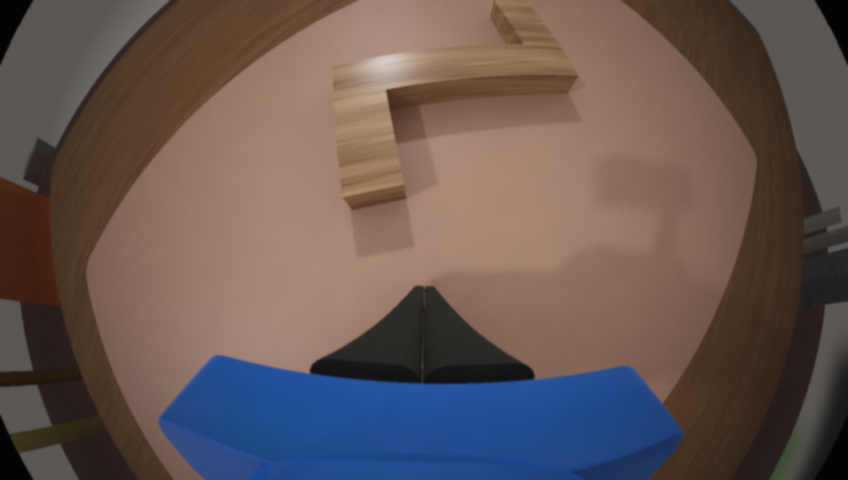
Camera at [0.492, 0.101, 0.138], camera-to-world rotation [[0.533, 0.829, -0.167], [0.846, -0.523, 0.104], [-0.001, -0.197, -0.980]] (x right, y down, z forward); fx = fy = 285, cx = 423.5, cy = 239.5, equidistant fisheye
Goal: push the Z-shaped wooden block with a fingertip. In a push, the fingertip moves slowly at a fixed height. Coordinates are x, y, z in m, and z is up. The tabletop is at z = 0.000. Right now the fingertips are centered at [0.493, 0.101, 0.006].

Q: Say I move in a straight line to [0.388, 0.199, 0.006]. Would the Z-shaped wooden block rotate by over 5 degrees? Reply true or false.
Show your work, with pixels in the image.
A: The push goes from [424, 299] to [466, 65].
In the image, it goes mostly up.
The center of mass is at [460, 72]. Projected to the push's height, it's at [459, 77].
The push's line passes through the center of mass.
Pushing up, through the center of mass, slides it with almost no turn.
Answer: false
